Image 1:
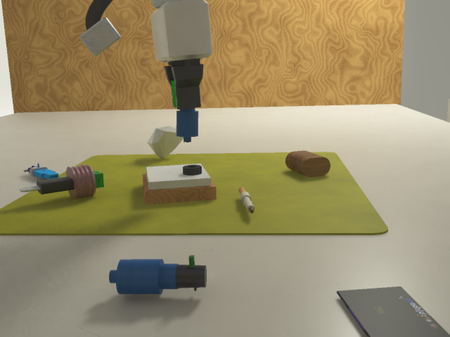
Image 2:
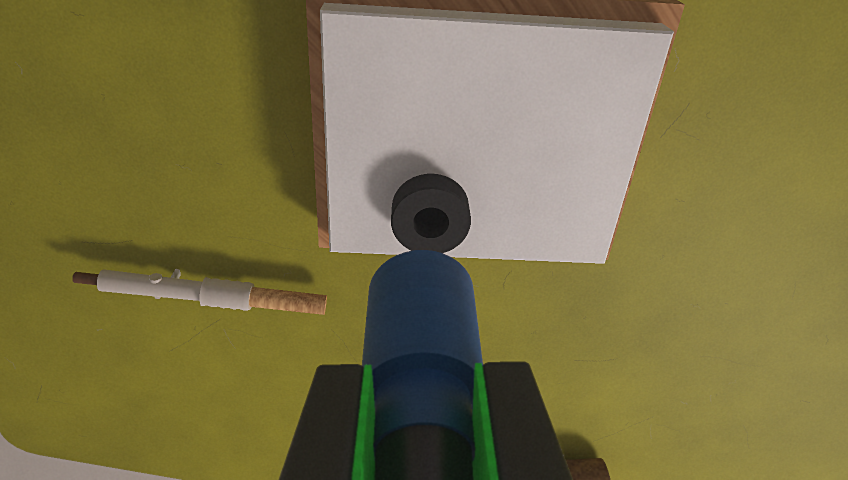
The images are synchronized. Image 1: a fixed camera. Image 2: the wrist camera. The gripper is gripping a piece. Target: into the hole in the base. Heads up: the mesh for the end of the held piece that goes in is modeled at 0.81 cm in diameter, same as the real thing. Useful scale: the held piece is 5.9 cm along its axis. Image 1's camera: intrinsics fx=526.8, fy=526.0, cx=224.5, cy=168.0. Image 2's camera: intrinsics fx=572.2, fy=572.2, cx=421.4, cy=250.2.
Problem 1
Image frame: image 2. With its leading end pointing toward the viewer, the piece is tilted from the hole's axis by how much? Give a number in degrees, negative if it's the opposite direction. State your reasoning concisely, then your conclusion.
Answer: If it were straight, the piece would be seen about 37° from end-on
It's seen about 40° from end-on
Its back end leans 40 - 37 = 3° away from the viewer, so its leading end points toward the viewer
=> +3
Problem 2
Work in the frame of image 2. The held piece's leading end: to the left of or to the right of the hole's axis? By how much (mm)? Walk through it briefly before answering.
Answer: Leading end at x=420, y=274, hole at x=431, y=223
Gap along the axis ≈ 27.2 mm
Pushed straight in, it lands at x=419, y=207
Its miss has a component of 10.7 px to the left
Scale that way ≈ 4.02 px/mm
Offset = 10.7 / 4.02 = 2.7 mm
=> left, 2.7 mm
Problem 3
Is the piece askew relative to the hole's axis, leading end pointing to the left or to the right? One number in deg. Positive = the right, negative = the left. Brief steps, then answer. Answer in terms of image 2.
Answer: Leading end at x=420, y=274
30 mm back along its center line: x=422, y=390
If it were straight, that would be at x=422, y=384
The difference has a component of 0.1 px to the right
At about 6.05 px/mm, that's 0.1 / 6.05 = 0.0 mm
Its back end leans asin(0.0 / 30) = 0° that way
=> 0
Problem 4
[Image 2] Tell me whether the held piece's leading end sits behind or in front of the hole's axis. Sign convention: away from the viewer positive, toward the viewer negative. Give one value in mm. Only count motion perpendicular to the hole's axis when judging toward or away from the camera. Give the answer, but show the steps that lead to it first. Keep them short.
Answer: Image 2: leading end at x=420, y=274, hole at x=431, y=223
Image 1: leading end at x=187, y=141, hole at x=192, y=166
Let g be the gap along the axis, d the offset away from image 2's camera, and s the offset to the right in image 2
s ≈ -2.7 mm
In image 2 it looks 10.5 mm out along the axis: 0.53 g + 0.85 d + 0.01 s = 10.5
In image 1 it looks 25.9 mm out along the axis: 0.98 g + 0.04 d + 0.2 s = 25.9
Solving: g = 27.2 mm, d = -4.6 mm
=> -4.6
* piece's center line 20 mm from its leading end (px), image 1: x=187, y=122
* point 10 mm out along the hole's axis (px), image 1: x=191, y=157
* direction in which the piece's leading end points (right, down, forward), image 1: [-0.02, 0.98, 0.19]
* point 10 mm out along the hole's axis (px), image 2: x=431, y=245
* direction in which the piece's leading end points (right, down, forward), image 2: [-0.01, -0.61, 0.79]
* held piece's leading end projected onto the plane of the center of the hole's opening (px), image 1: x=188, y=167
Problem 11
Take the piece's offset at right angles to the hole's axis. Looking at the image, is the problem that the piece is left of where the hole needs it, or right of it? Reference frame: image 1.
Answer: It's left of it.
